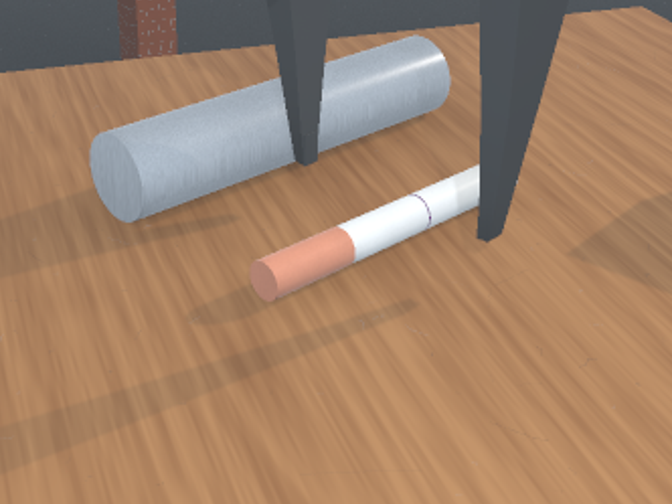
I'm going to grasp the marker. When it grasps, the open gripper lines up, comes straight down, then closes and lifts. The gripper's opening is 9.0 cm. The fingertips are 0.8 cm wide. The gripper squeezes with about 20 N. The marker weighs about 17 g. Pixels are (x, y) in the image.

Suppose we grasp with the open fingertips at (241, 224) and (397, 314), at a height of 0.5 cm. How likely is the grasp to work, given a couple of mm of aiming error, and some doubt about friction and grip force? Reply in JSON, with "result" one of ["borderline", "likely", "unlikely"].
{"result": "likely"}
